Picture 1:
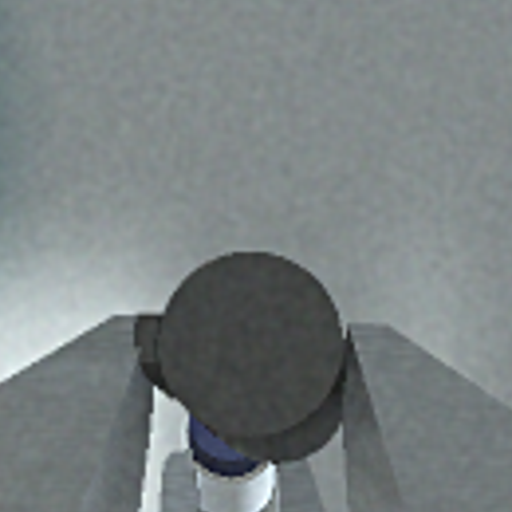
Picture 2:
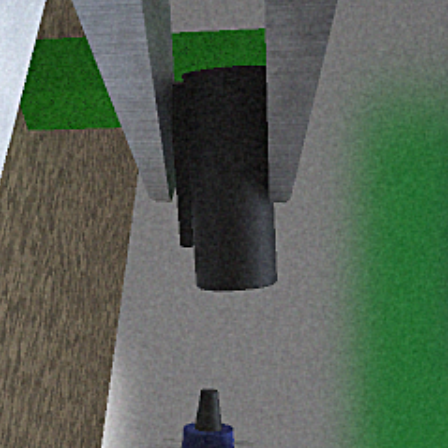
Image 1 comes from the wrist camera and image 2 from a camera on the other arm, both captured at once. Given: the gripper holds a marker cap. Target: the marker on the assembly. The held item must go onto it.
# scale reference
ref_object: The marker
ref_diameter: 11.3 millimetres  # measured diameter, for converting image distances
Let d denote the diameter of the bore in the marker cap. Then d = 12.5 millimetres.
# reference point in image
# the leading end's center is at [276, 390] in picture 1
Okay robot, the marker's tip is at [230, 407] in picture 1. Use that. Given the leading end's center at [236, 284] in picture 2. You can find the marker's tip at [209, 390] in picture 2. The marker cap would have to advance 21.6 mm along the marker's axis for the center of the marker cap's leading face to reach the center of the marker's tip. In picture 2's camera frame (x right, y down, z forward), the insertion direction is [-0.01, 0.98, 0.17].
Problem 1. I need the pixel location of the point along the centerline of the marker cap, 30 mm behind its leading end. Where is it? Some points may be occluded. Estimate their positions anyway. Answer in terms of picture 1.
[257, 355]
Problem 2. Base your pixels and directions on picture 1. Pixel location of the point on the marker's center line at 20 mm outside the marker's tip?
[229, 374]
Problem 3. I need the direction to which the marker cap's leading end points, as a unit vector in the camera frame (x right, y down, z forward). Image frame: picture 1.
[0.11, 0.23, 0.97]
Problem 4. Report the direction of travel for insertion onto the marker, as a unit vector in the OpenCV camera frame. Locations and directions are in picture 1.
[0.03, 0.31, 0.95]
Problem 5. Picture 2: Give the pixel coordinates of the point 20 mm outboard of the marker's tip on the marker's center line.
[211, 290]
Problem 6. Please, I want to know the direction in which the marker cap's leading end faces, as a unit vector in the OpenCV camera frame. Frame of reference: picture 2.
[0.08, 0.97, 0.24]
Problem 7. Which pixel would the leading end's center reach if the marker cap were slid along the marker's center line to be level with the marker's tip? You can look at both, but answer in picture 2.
[233, 394]
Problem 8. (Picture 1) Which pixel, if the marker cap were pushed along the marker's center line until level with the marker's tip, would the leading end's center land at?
[272, 424]
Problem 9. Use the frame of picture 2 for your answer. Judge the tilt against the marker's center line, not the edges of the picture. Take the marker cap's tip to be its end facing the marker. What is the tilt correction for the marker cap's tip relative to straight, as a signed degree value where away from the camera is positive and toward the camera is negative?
-4°
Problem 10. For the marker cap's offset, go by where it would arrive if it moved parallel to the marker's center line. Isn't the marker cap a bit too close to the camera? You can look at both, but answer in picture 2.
Yes
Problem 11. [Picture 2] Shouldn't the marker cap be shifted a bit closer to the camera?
No
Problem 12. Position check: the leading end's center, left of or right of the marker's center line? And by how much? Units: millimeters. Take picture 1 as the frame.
right, 4.9 mm
